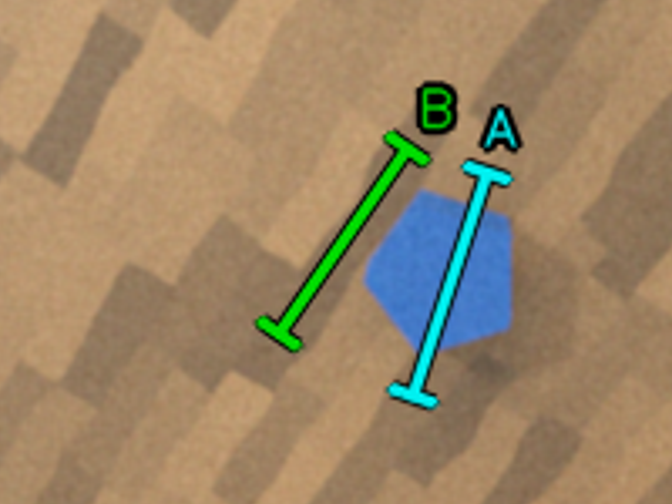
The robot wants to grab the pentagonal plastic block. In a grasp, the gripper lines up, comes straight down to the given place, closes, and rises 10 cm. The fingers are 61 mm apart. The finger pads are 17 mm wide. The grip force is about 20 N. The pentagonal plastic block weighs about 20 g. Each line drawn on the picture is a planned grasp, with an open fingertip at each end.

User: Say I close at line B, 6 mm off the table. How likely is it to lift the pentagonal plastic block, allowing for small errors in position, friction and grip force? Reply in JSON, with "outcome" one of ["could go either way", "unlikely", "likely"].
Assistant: {"outcome": "unlikely"}
